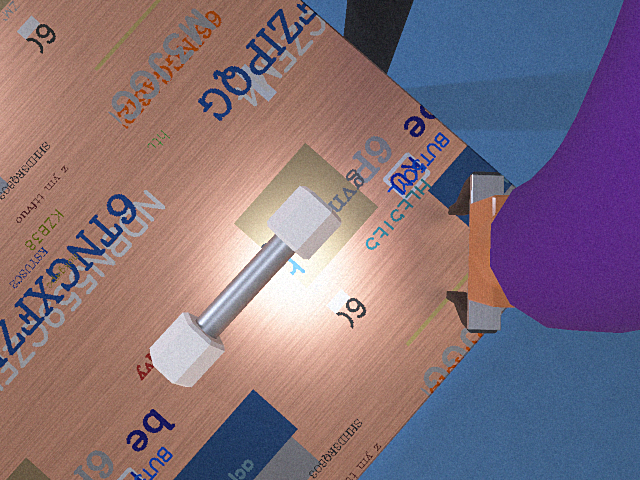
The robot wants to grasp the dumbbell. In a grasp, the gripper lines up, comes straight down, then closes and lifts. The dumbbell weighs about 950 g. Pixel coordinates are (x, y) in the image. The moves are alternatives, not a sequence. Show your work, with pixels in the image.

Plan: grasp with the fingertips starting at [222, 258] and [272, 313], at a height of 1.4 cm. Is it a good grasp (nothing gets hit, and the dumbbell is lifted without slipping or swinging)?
Way in: clear.
The fingers overlap it by 1.9 cm from their tips.
Width at the pads: 2.4 cm
Once gripped, the pads press on it about 5° from head-on.
Weight: about 950 g
Center of mass: [245, 286], 0.1 cm horizontally from the middle of where it's gripped
The pads can hold that.
Answer: Yes

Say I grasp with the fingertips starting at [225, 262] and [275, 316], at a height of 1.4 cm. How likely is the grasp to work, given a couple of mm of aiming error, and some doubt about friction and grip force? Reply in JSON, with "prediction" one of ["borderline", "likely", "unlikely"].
Way in: clear.
The fingers overlap it by 1.9 cm from their tips.
Width at the pads: 2.4 cm
Once gripped, the pads press on it head-on.
Weight: about 950 g
Center of mass: [245, 286], 0.1 cm horizontally from the middle of where it's gripped
The pads can hold that.
Answer: {"prediction": "likely"}
